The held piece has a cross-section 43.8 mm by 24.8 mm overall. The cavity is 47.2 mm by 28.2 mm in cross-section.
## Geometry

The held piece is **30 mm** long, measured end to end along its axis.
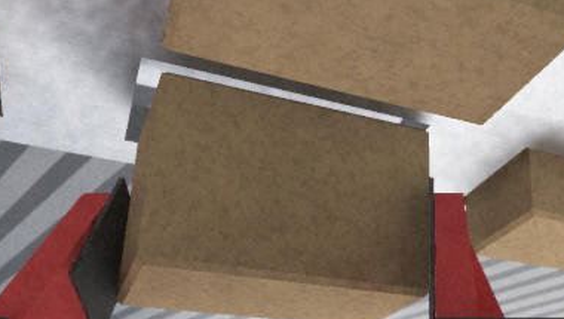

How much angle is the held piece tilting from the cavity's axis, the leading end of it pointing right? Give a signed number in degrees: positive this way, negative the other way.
-1.4

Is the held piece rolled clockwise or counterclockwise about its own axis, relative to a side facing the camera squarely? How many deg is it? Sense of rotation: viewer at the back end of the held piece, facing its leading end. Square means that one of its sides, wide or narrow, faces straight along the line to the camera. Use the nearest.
clockwise, 15.6°

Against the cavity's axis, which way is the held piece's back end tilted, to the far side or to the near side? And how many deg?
far side, 1.2°

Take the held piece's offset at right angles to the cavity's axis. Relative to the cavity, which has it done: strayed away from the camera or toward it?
toward

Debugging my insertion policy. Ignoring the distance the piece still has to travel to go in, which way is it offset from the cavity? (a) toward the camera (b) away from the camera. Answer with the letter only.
a

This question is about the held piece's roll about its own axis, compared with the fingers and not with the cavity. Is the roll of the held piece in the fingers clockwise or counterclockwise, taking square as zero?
clockwise

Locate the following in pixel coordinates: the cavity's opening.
(274, 132)

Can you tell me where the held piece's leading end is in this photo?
(282, 132)

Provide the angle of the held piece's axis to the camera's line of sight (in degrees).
62.6°

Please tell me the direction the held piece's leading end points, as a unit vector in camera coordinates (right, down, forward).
[-0.02, -0.92, 0.38]

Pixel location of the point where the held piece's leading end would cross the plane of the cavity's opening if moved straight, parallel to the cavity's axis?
(283, 126)

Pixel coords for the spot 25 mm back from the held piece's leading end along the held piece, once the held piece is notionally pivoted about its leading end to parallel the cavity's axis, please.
(270, 271)
